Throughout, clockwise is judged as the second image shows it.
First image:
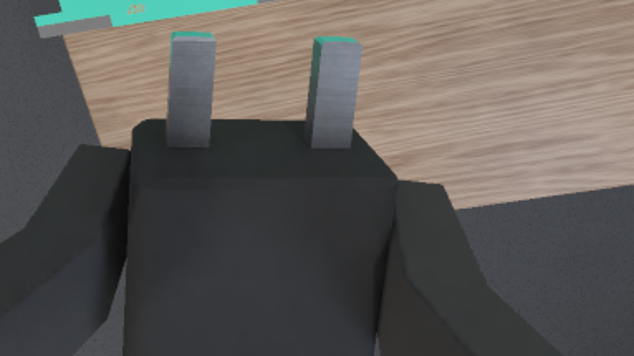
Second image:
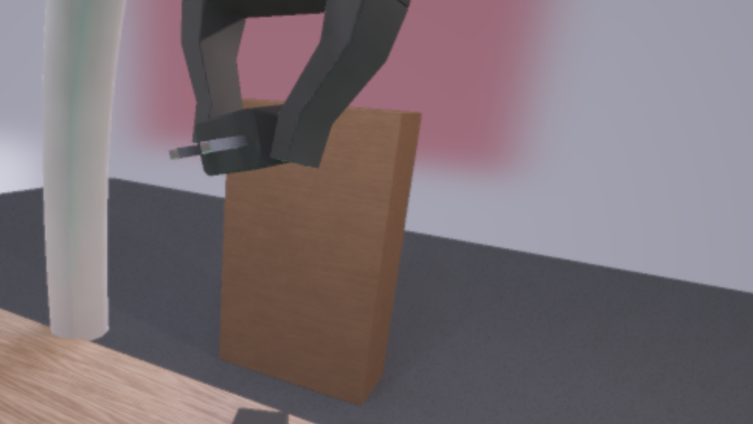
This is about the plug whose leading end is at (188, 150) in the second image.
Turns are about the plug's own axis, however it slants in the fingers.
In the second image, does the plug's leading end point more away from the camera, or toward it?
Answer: Toward
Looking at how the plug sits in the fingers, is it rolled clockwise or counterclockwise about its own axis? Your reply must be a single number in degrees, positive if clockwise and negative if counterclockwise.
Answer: -14
